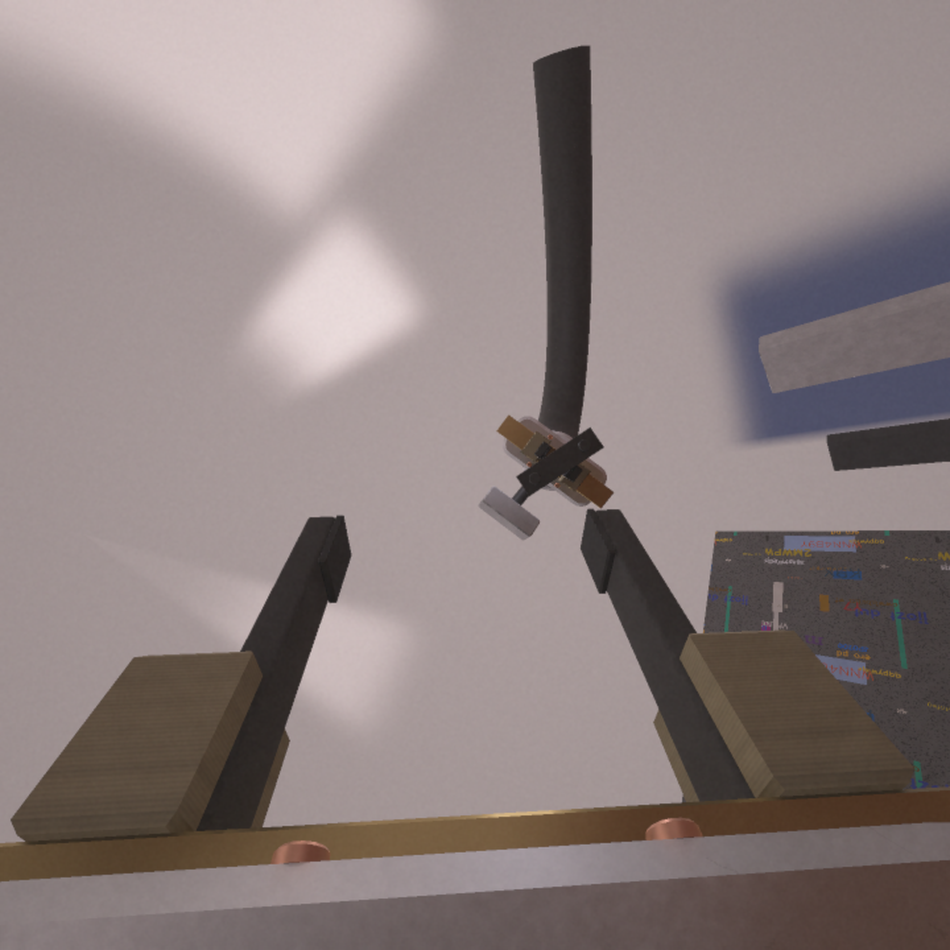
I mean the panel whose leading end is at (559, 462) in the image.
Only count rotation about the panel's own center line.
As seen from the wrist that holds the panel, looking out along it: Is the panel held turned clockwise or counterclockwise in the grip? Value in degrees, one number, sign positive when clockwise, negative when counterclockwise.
-19
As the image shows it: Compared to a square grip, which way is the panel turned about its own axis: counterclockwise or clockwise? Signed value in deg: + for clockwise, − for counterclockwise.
+19
